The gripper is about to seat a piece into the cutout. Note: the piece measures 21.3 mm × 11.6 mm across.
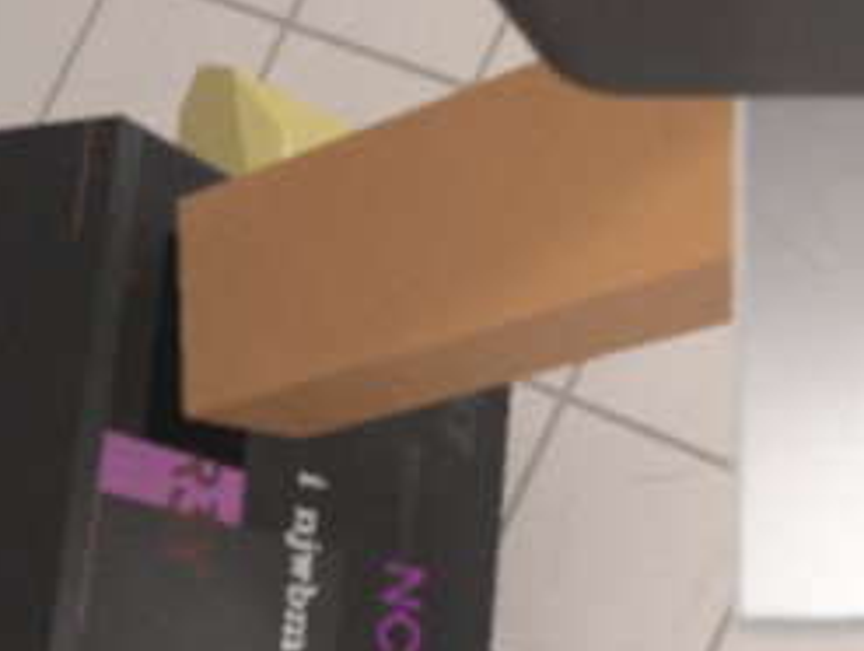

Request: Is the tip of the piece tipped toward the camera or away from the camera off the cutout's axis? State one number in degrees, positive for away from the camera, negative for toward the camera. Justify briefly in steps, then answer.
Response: If it were straight, the piece would be seen about 47° from end-on
It's seen about 39° from end-on
Its rear end leans 47 - 39 = 8° toward the camera, so its tip points away from the camera
=> 8

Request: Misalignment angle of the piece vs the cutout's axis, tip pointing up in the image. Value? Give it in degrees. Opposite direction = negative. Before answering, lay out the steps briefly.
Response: Tip at (241, 323)
50 mm back along its center line: (635, 194)
If it were straight, that would be at (706, 284)
The difference has a component of 92.1 px up in the image
At about 11.88 px/mm, that's 92.1 / 11.88 = 7.8 mm
Its rear end leans asin(7.8 / 50) = 9° that way, so its tip points down in the image
=> -9

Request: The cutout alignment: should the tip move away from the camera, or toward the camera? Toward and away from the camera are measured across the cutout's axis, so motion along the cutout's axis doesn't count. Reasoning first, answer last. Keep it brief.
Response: Tip at (241, 323), cutout at (206, 354)
Gap along the axis ≈ 8.2 mm
Pushed straight in, it lands at (172, 328)
Its miss has a component of 28.0 px toward the camera
Scale that way ≈ 8.24 px/mm
Offset = 28.0 / 8.24 = 3.4 mm
=> away

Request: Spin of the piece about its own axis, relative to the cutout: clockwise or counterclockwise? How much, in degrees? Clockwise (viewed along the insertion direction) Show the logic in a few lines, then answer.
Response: Across its tip, its midline runs from (238, 220) to (245, 427)
Matched to the cutout, that would run from (246, 223) to (236, 425)
So it's rolled about 5° counterclockwise
=> 5° counterclockwise

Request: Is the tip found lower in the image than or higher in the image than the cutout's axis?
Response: higher

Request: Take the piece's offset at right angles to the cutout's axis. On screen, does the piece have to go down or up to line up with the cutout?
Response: Down
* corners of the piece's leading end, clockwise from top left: (178, 200), (293, 238), (301, 438), (184, 416)
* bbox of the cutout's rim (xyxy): [141, 229, 264, 471]
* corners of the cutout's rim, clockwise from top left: (167, 229), (264, 277), (243, 471), (141, 439)
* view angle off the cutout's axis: 46°
